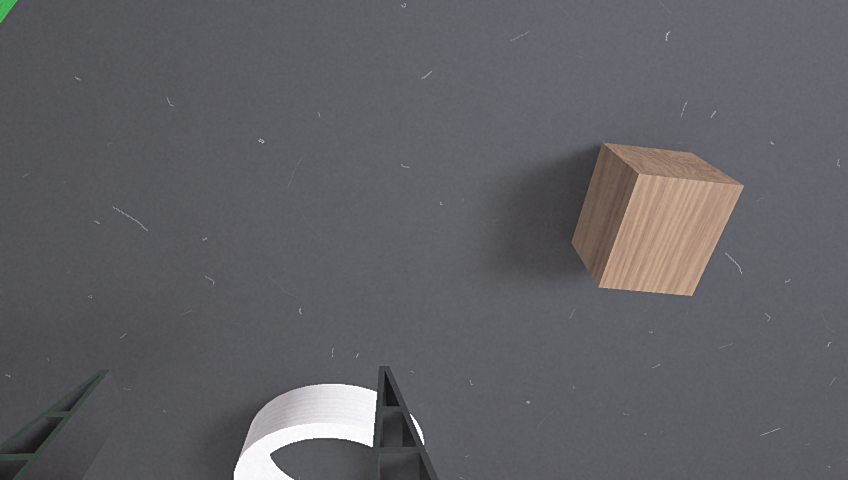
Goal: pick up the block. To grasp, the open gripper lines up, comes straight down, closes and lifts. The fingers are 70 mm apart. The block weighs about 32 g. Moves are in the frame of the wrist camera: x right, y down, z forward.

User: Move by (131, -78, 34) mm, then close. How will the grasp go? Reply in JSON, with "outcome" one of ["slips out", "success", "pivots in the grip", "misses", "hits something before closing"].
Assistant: {"outcome": "misses"}
